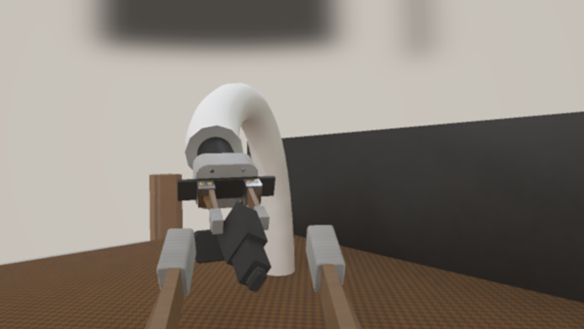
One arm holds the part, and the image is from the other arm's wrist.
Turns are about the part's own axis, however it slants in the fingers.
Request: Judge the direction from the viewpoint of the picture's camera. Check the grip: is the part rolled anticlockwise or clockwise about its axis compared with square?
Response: Clockwise
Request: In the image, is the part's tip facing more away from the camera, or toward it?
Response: Toward
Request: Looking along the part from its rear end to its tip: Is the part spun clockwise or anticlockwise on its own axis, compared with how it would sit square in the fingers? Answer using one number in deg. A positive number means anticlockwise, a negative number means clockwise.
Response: 29.9
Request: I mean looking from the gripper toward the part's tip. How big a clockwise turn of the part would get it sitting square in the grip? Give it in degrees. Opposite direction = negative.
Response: 29.9
